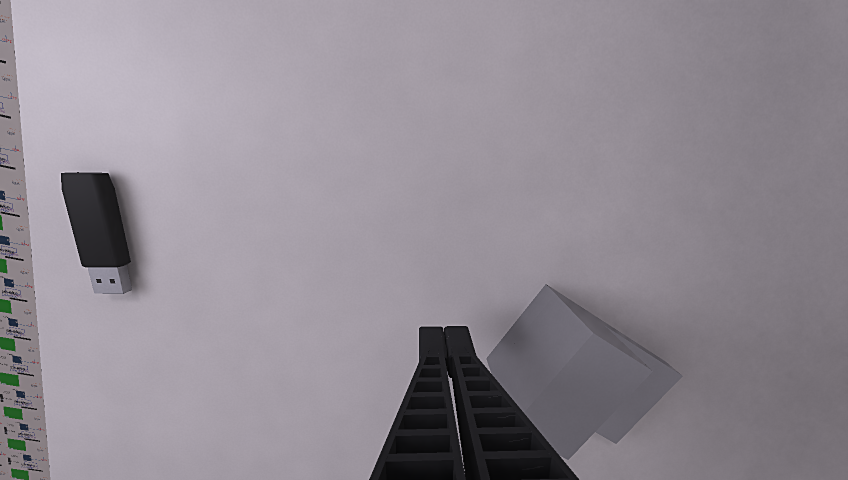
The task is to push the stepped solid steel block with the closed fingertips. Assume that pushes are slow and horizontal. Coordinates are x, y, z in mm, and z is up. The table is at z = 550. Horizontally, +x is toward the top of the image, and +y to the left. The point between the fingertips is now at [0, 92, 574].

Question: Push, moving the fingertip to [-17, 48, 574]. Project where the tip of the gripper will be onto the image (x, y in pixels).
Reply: [553, 372]

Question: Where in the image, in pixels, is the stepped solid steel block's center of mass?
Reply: [572, 369]

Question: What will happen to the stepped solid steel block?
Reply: It slides along with almost no turn.
